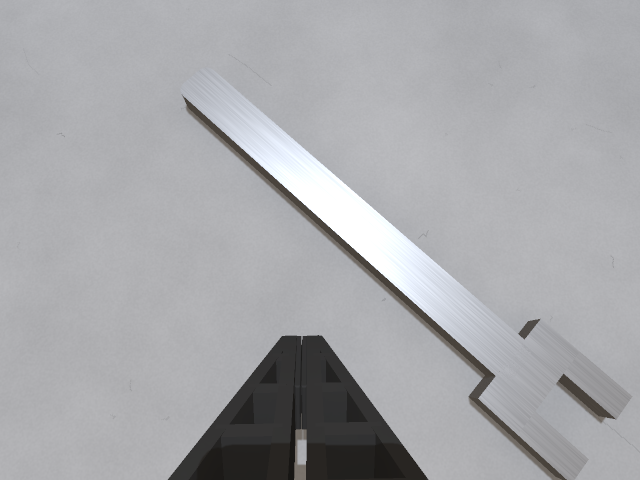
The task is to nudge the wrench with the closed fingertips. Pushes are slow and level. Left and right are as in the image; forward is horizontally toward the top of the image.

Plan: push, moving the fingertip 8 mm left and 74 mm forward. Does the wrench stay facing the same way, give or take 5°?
No.
